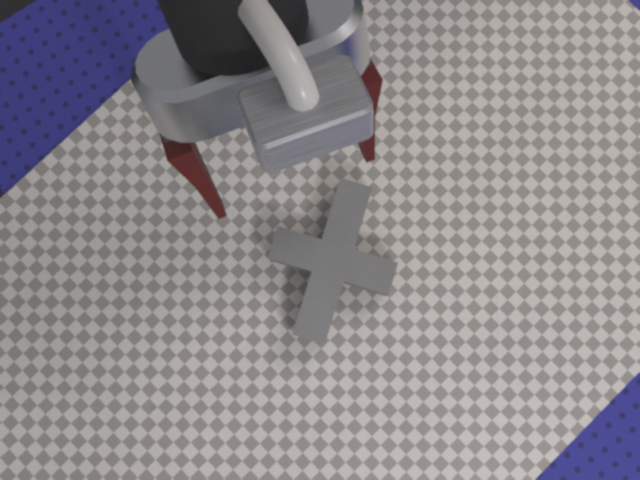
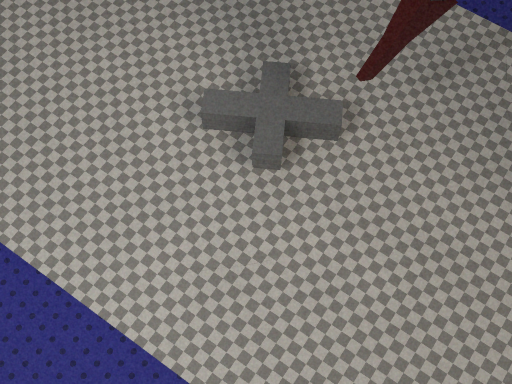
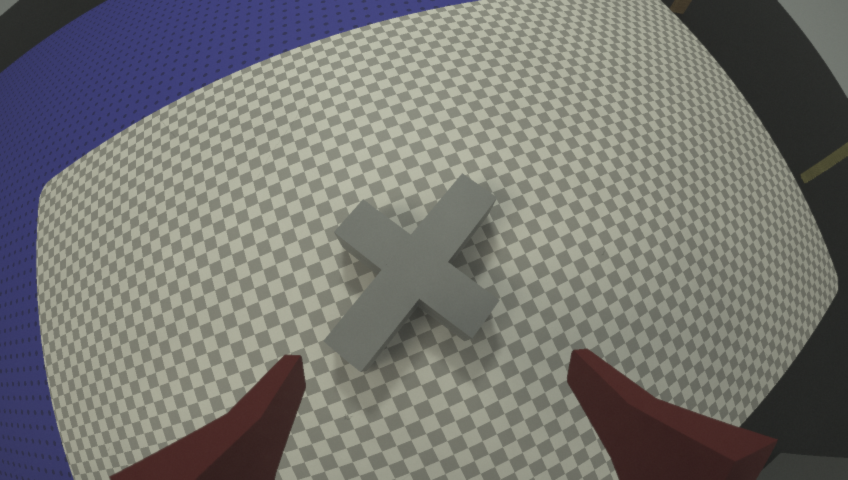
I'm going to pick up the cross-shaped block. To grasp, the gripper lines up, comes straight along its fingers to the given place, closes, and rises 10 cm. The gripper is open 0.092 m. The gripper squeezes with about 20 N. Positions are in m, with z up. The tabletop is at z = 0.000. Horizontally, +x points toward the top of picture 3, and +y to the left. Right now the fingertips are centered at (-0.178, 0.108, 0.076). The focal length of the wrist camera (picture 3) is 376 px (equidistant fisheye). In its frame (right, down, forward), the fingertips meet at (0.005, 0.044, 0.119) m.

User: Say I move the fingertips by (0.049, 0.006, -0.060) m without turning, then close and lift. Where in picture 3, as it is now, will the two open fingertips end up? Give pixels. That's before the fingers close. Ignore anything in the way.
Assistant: (328, 272) and (505, 272)

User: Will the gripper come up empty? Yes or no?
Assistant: No
